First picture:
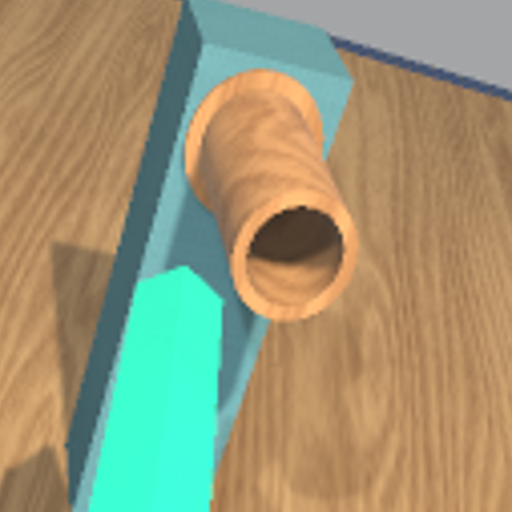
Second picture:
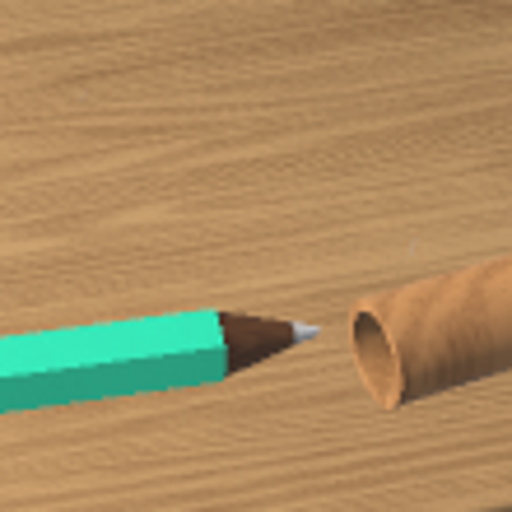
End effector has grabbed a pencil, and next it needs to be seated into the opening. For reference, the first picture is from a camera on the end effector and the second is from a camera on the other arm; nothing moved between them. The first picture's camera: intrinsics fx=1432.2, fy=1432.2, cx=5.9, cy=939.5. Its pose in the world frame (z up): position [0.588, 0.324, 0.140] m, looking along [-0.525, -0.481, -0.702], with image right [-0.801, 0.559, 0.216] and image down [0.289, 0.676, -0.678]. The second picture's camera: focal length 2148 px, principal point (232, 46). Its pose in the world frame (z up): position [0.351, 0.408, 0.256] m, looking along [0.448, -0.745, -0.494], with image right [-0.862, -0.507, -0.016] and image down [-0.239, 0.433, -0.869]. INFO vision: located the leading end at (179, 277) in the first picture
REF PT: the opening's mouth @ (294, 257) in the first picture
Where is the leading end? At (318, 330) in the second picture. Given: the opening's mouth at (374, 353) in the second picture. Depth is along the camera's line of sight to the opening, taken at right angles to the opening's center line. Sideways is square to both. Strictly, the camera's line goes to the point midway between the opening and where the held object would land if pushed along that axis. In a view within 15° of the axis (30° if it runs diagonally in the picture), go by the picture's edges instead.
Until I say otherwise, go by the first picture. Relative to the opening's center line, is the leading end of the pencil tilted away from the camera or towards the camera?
Away
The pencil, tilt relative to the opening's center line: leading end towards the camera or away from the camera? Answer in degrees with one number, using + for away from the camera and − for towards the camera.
8.1
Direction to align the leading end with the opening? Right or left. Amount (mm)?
Right, 12.9 mm
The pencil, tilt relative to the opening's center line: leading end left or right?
Right
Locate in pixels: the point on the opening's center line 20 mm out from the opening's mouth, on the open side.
(322, 330)
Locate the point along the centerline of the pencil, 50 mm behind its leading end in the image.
(156, 443)
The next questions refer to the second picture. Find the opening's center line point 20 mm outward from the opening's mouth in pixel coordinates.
(234, 397)
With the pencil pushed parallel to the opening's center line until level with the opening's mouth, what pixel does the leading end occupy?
(328, 327)
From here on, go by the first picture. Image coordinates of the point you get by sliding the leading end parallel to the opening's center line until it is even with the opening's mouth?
(178, 272)
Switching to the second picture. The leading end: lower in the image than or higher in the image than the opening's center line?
Higher
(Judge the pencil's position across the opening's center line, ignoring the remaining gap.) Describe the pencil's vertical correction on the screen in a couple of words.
Move it down
